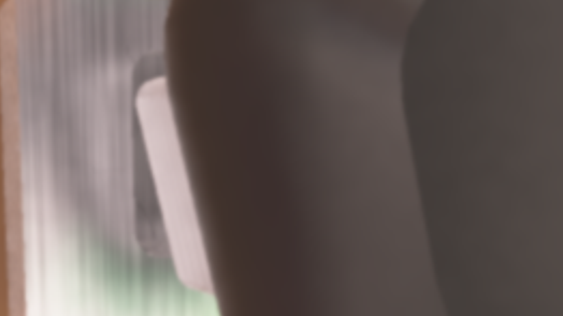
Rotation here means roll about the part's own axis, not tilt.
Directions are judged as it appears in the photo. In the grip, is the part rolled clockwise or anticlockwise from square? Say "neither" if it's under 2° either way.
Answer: Anticlockwise
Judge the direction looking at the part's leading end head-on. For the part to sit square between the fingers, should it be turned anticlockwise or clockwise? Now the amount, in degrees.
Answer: Anticlockwise, 12.0°
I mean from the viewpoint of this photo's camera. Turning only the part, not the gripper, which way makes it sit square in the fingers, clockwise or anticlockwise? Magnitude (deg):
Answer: Clockwise, 12.0°
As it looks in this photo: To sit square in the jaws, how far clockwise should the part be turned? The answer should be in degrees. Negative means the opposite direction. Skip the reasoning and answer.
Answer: +12.0
